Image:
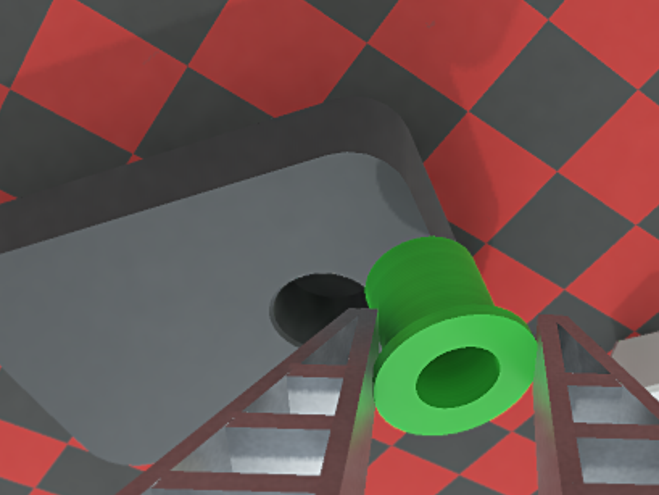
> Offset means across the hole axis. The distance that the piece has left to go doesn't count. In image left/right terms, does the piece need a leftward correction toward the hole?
Yes
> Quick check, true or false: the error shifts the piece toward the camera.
True
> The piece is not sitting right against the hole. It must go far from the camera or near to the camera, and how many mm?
Far from the camera, by 16.3 mm.
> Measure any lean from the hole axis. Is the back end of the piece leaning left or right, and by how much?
Right, 14°
